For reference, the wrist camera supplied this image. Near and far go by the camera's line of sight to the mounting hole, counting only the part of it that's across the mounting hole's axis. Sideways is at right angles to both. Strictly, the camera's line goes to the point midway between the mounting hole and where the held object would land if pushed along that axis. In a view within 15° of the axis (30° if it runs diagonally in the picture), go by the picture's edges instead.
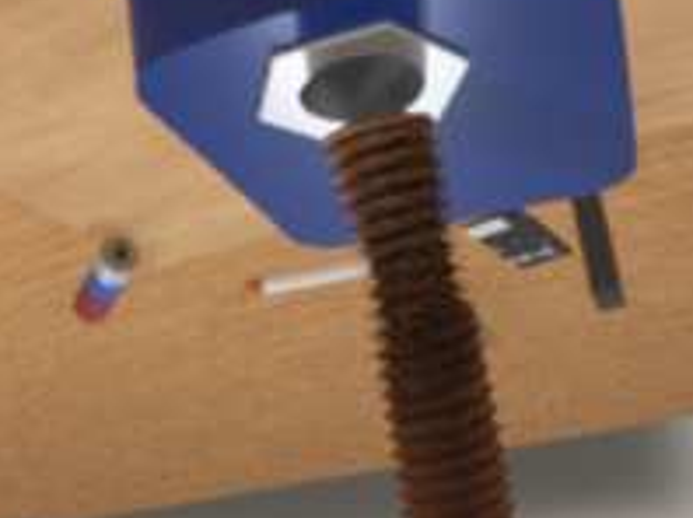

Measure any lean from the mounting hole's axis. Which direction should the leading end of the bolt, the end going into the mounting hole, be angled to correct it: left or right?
right
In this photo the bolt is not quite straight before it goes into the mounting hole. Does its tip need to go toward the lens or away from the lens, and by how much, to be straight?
Away from the lens, 21°
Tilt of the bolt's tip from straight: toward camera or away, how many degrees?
Toward, 21°
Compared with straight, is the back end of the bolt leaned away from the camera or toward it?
Away from the camera
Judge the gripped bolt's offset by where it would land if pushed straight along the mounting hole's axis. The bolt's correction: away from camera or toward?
Toward the camera.
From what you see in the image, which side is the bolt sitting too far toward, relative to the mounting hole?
The right
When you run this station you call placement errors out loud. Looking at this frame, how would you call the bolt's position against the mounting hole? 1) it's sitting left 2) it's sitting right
2
